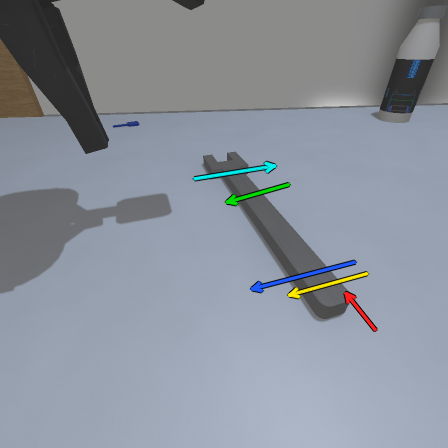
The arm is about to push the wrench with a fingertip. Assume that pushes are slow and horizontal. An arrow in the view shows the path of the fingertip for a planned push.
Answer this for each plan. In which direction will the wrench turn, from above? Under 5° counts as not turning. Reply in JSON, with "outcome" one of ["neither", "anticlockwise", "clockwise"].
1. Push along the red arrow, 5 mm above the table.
{"outcome": "neither"}
